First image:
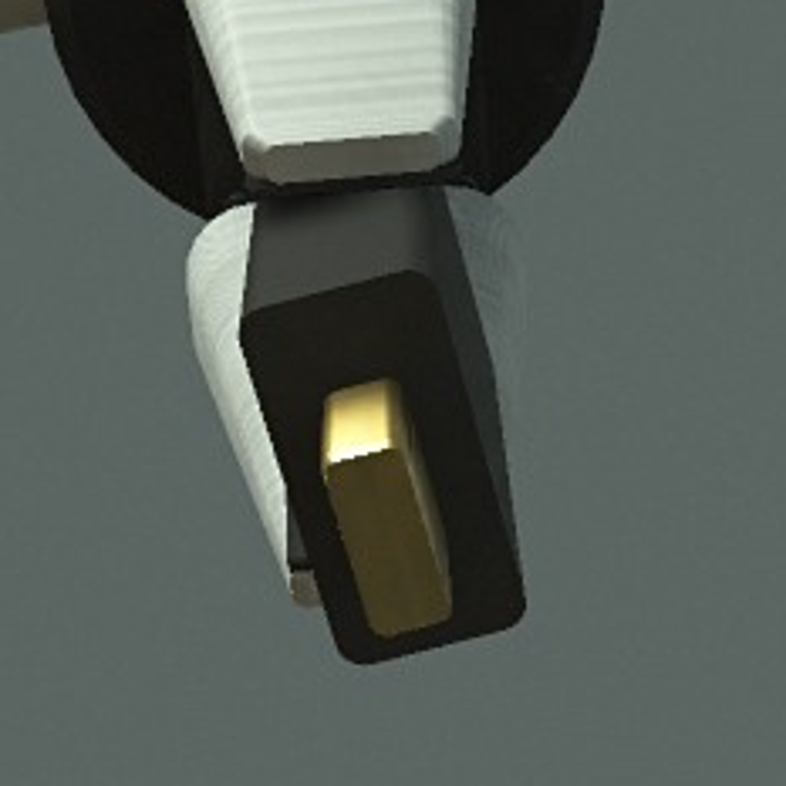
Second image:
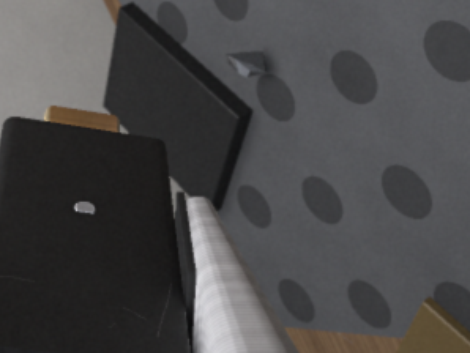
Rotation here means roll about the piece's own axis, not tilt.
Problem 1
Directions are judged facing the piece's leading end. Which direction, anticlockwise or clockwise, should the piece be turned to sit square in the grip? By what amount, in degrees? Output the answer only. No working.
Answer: Clockwise, 11°
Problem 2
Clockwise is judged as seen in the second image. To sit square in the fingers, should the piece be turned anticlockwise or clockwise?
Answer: Anticlockwise
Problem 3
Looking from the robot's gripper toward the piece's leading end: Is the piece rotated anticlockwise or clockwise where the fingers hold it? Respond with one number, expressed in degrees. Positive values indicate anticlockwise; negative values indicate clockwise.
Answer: -11
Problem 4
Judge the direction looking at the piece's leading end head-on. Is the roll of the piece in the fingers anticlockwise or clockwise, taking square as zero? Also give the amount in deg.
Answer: Anticlockwise, 11°
